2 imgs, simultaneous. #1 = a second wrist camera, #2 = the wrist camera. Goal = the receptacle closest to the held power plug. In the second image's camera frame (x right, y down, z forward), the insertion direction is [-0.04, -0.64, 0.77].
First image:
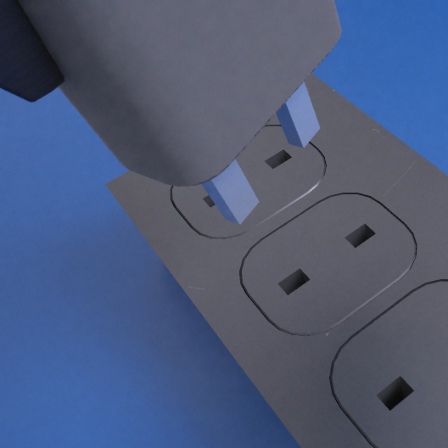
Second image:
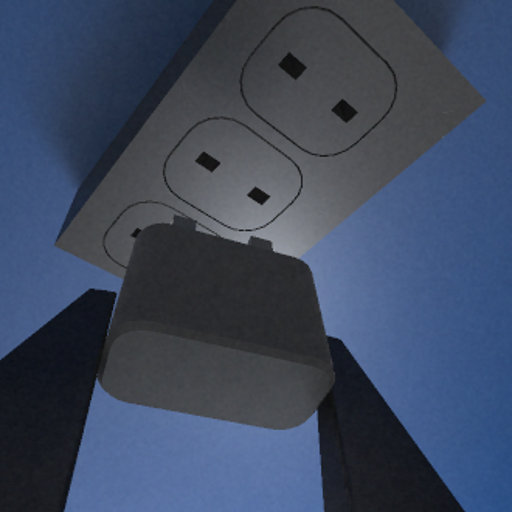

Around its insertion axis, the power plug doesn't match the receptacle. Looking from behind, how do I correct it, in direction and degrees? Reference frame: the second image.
Clockwise by 20.0°
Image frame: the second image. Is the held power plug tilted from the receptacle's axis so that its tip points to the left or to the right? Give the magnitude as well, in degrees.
0.4° right
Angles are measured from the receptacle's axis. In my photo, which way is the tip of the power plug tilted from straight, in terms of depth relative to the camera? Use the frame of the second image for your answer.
Away from the camera
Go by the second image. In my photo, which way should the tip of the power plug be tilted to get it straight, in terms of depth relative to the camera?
Toward the camera
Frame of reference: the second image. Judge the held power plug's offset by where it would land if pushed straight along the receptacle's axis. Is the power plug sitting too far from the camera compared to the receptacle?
No
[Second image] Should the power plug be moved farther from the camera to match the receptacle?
Yes
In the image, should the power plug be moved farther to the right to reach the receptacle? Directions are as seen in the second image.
Yes
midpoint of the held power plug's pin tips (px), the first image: (275,173)
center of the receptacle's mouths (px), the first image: (327,258)
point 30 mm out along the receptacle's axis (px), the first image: (302,172)
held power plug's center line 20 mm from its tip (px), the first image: (232,85)
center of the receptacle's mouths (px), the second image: (233,179)
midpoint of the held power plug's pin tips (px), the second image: (221,232)
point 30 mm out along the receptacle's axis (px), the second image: (235,237)
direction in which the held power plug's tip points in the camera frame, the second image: [-0.03, -0.56, 0.83]
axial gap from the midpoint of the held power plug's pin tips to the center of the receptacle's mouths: 32.9 mm
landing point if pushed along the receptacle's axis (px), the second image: (222,169)
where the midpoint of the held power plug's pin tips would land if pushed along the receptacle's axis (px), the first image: (309,267)
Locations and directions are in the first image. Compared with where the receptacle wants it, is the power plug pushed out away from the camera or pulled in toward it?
Pulled in
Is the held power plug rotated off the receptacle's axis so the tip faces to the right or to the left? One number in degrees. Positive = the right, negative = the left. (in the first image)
+5.2
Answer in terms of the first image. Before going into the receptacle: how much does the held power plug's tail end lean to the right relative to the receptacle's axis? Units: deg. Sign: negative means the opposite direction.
-5.2
